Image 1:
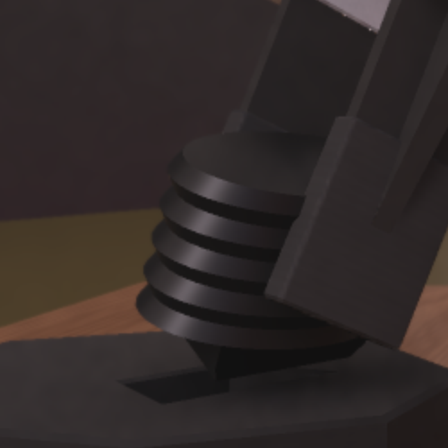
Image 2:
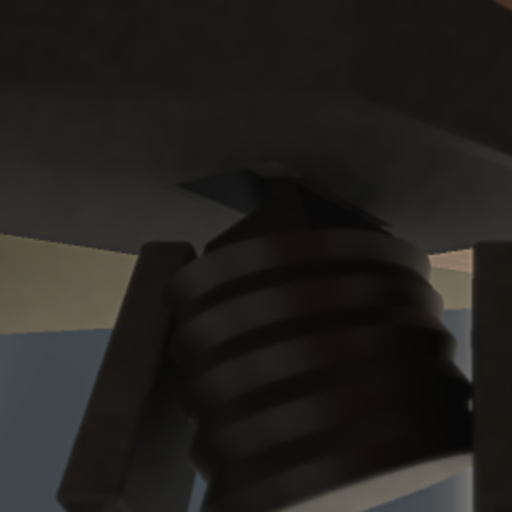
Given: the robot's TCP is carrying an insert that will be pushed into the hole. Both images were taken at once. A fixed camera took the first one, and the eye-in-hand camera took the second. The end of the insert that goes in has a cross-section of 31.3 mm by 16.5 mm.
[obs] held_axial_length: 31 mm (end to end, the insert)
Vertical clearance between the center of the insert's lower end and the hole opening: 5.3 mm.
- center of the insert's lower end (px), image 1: [255, 346]
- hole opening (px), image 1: [213, 378]
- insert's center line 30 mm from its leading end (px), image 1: [302, 171]
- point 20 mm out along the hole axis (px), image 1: [212, 253]
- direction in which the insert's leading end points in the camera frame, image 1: [-0.29, 0.90, 0.32]
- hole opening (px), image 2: [277, 203]
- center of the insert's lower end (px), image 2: [298, 234]
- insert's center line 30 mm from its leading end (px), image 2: [363, 483]
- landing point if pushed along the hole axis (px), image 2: [301, 193]
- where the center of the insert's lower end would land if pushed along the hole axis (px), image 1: [255, 380]

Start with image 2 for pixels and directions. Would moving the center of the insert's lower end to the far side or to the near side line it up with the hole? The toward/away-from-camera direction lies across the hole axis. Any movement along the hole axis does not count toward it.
far side

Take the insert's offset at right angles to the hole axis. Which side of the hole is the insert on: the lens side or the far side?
the lens side

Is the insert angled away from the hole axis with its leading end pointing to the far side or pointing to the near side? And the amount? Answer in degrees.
far side, 10.8°

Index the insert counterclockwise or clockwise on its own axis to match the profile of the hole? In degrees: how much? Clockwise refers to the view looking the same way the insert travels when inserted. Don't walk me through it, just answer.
clockwise, 0.1°

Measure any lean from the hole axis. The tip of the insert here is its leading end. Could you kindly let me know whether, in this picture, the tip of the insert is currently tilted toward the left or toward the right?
The tip is tilted toward the left.

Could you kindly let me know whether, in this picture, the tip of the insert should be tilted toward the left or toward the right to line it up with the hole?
The tip should be tilted toward the right.
